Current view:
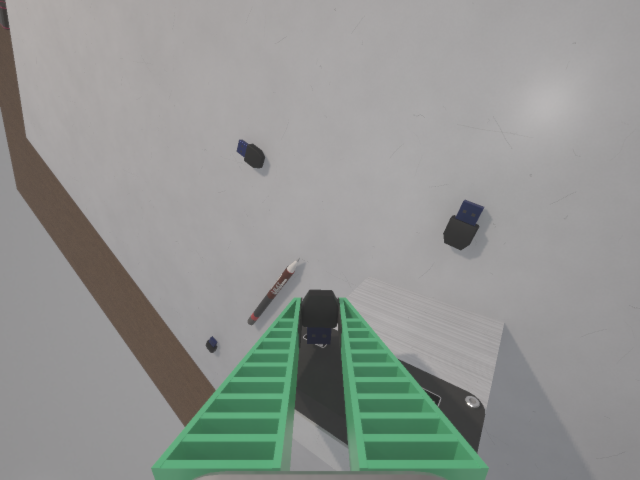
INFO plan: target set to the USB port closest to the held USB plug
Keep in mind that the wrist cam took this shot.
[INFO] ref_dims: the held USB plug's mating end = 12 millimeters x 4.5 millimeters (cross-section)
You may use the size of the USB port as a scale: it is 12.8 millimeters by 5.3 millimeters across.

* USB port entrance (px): (315, 339)
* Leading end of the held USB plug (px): (318, 341)
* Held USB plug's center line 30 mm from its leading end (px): (320, 292)
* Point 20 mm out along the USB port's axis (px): (316, 308)
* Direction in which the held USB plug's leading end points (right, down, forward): [-0.04, 0.90, 0.43]
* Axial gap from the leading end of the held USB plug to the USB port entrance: 3 mm
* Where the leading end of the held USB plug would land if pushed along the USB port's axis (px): (318, 345)

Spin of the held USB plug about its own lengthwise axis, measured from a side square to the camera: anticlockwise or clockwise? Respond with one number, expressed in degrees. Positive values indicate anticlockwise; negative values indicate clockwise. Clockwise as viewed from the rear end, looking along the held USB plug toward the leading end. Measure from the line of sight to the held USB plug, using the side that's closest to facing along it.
2

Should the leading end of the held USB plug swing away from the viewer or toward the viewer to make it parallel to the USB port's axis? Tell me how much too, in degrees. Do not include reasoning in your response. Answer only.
Toward, 1°

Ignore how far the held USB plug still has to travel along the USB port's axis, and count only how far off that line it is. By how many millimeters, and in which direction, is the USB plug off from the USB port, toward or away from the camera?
4 mm toward the camera

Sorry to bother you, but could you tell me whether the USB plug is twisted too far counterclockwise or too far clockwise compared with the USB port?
Counterclockwise

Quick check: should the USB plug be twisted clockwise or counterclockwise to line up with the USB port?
clockwise

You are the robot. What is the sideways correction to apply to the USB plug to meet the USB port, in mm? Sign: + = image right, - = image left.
-1 mm

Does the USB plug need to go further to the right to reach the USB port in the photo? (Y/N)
N
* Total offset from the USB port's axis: 5 mm
